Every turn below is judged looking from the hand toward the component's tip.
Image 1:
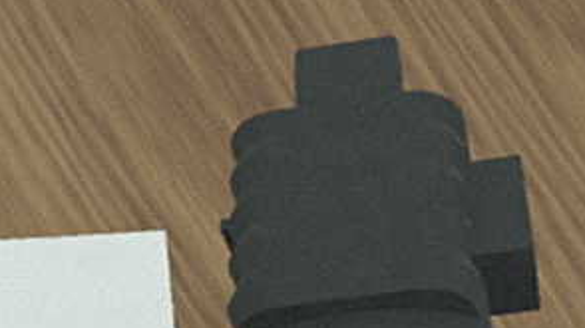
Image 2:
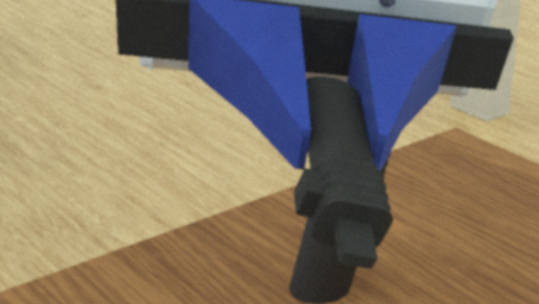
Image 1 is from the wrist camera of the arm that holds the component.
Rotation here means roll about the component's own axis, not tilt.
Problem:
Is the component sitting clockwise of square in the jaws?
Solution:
no
